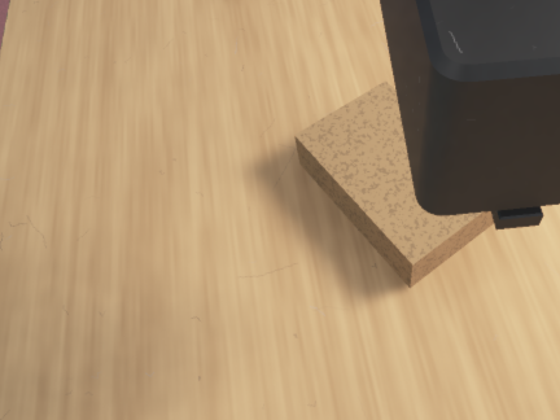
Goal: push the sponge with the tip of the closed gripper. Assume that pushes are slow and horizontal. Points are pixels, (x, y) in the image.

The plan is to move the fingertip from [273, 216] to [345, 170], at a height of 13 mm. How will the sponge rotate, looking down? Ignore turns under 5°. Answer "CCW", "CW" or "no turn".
CW
